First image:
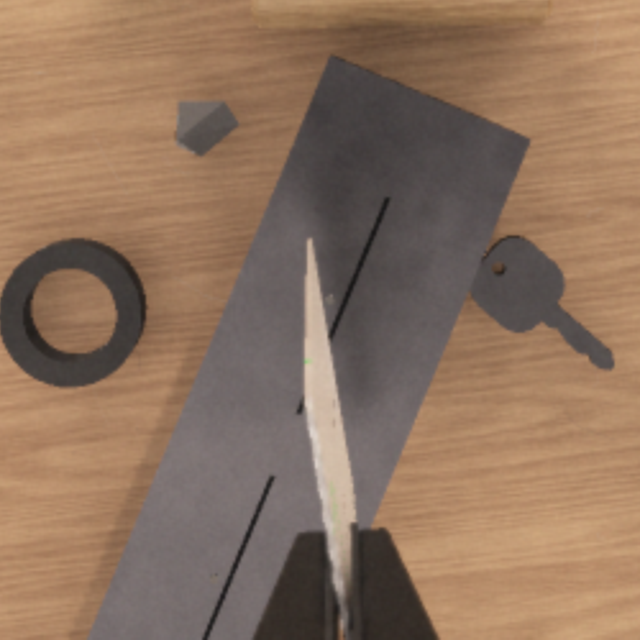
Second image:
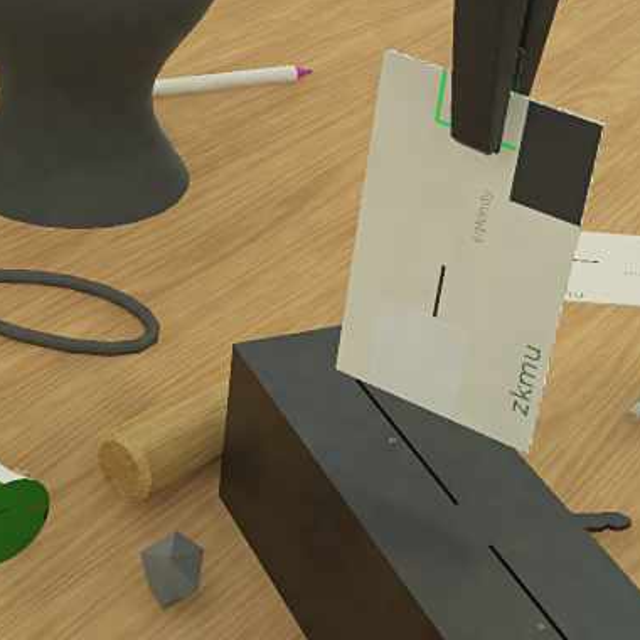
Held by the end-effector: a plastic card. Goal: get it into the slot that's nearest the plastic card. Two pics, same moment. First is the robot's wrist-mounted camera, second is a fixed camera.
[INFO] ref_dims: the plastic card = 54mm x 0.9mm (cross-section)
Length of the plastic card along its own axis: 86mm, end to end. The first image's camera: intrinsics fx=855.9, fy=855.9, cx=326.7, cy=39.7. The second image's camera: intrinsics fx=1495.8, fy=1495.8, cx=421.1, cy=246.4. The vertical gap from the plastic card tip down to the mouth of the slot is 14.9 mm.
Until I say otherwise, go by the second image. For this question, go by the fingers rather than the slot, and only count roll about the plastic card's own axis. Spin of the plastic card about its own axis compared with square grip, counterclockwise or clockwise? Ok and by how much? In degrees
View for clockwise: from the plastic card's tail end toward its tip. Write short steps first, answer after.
Across its tip, its midline runs from (341, 370) to (523, 451)
Square in the fingers, that would run from (347, 366) to (517, 456)
So it's rolled about 6° counterclockwise
Answer: 6 deg counterclockwise

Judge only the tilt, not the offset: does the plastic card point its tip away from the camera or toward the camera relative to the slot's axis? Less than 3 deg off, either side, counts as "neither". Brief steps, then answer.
Tip at (429, 409)
50 mm back along its center line: (464, 230)
If it were straight, that would be at (461, 232)
The difference has a component of 3.1 px away from the camera
At about 2.07 px/mm, that's 3.1 / 2.07 = 1.5 mm
Its tail end leans asin(1.5 / 50) = 2° that way, so its tip points toward the camera
Answer: neither

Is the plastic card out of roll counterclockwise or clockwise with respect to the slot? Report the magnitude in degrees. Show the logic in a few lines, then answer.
Across its tip, its midline runs from (341, 370) to (523, 451)
Matched to the slot, that would run from (381, 354) to (483, 471)
So it's rolled about 32° counterclockwise
Answer: 32 deg counterclockwise

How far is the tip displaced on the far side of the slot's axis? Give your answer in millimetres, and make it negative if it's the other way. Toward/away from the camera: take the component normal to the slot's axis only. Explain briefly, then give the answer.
The second image: tip at (429, 409), slot at (404, 438)
The first image: tip at (330, 363), slot at (343, 305)
Let g be the gap along the axis, d the offset away from the second image's camera, and s the offset to the right in the second image
s ≈ 5.0 mm
In the second image it looks 7.9 mm out along the axis: 0.8 g + 0.59 d = 7.9
In the first image it looks -3.1 mm across the axis (right is positive): 0.85 d + 0.52 s = -3.1
Solving: g = 14.8 mm, d = -6.7 mm
Answer: -6.7

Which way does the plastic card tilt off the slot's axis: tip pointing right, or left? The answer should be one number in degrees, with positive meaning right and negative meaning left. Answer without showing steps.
-1

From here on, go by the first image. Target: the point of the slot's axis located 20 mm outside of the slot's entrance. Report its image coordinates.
(344, 334)

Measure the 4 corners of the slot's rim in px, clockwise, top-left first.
(384, 200), (389, 202), (302, 410), (297, 408)

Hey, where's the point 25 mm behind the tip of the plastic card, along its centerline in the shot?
(333, 411)

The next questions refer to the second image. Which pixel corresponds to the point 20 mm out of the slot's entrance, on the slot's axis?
(415, 373)

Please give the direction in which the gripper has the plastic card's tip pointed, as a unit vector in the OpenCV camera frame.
[-0.15, 0.87, 0.46]

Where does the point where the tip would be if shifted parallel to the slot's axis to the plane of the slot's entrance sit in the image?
(421, 458)

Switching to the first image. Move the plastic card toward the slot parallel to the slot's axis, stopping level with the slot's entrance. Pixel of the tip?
(330, 339)

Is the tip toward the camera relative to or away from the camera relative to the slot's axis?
away
